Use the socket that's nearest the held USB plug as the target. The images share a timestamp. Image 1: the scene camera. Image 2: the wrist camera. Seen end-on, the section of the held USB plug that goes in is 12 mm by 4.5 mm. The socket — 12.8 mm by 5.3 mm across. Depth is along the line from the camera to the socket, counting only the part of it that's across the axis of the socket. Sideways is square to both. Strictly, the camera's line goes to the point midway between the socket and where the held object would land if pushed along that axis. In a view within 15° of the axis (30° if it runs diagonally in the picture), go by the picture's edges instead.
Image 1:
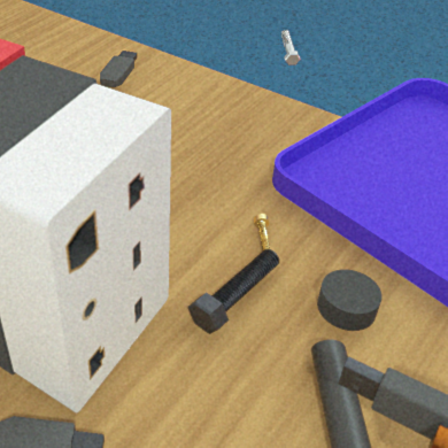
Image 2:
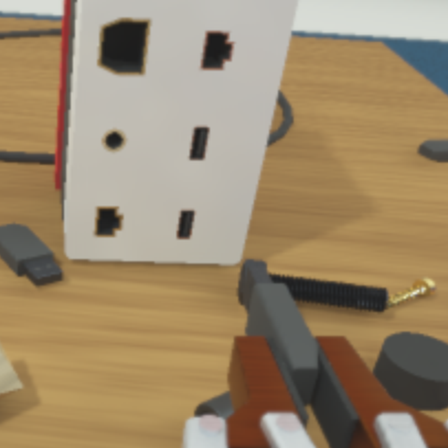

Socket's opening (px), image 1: (136,255)
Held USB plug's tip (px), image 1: (343,370)
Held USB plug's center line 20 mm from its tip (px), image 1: (404,400)
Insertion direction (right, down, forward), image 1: [-0.80, -0.34, 0.50]
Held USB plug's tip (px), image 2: (252,284)
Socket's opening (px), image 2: (199,143)
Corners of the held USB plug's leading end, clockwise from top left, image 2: (248,265), (264,265), (257,301), (241,301)
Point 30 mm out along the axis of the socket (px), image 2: (216,176)
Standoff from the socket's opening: 83.9 mm
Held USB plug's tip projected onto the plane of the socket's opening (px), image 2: (196,164)
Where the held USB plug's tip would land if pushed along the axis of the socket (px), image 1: (137,269)
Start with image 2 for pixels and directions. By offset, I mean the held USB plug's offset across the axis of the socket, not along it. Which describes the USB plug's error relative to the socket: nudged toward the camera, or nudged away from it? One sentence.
It's nudged away from the camera.
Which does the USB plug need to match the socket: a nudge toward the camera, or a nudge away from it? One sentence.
It needs a nudge toward the camera.
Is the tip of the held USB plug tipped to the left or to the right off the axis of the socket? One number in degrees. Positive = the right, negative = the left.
0
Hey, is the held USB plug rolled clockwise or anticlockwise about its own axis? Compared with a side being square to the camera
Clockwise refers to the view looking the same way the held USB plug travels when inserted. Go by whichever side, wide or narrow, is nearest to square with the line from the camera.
Clockwise
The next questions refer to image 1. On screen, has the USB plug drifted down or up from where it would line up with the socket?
Down
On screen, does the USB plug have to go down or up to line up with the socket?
Up
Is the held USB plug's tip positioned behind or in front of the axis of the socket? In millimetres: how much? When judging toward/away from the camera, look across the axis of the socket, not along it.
7.0 mm behind
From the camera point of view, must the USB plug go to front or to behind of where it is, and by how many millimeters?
To front, 7.0 mm
